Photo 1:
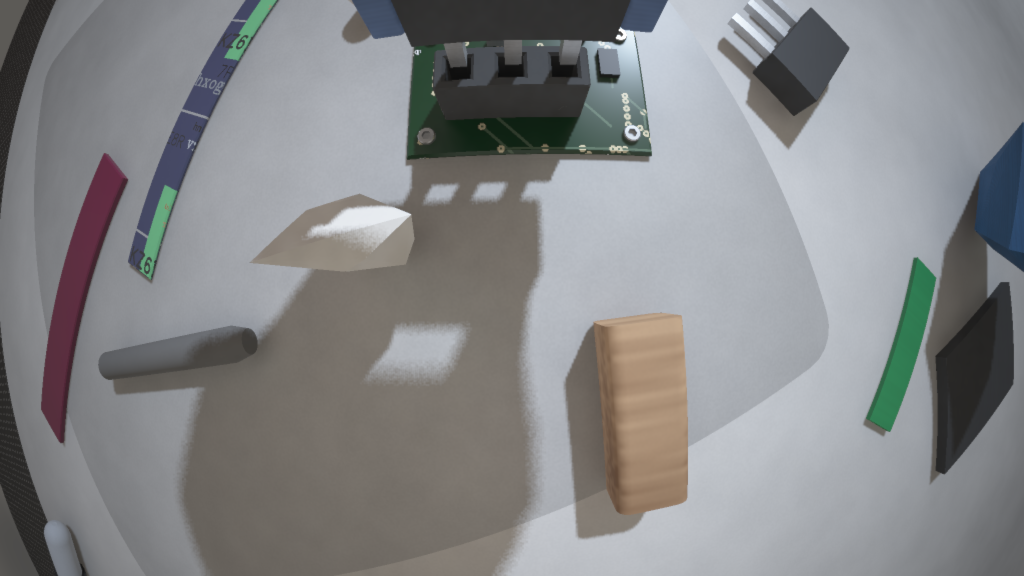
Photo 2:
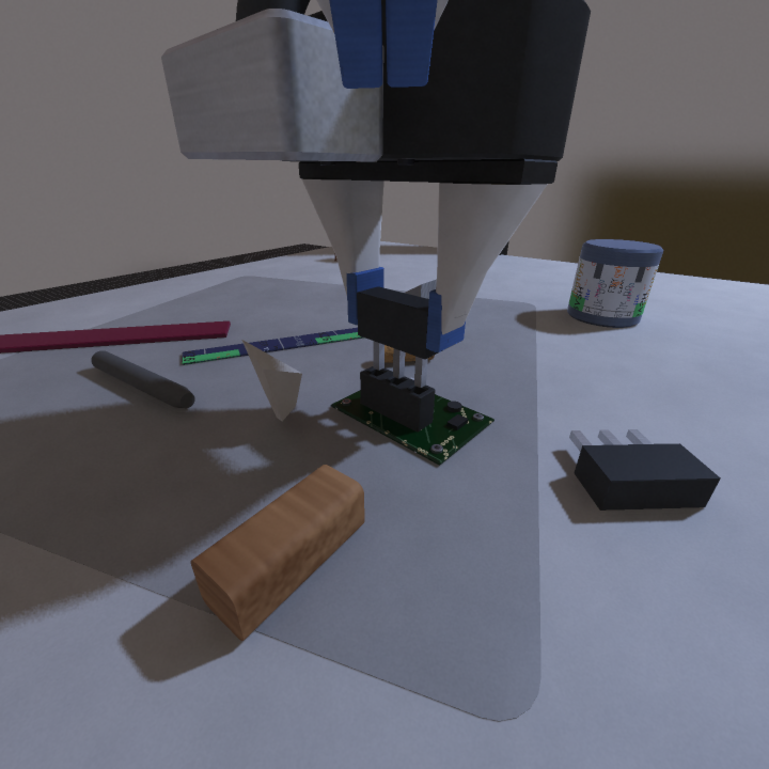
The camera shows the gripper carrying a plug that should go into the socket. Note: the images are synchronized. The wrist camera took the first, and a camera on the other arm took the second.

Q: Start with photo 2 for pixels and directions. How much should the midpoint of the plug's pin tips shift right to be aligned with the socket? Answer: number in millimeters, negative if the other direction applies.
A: -1.0
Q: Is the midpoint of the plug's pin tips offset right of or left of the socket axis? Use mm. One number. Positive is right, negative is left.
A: +1.0
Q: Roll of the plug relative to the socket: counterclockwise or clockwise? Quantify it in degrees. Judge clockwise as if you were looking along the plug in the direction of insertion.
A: 0.0 degrees
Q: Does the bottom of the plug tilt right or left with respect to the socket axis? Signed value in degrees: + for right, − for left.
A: +0.2
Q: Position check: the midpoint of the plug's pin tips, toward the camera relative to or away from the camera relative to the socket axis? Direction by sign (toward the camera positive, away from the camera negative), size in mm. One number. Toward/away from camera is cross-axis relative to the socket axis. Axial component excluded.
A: -0.3
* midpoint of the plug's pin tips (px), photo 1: [513, 57]
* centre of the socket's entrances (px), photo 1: [510, 65]
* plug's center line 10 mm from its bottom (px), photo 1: [512, 32]
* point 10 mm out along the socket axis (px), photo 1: [510, 40]
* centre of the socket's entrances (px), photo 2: [396, 379]
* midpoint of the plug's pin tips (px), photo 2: [398, 376]
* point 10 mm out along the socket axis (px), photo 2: [396, 359]
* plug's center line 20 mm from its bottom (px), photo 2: [399, 333]
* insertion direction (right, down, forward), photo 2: [-0.01, 0.88, 0.47]
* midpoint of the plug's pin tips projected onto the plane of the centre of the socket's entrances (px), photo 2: [398, 379]
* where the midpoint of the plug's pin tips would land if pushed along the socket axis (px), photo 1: [513, 61]
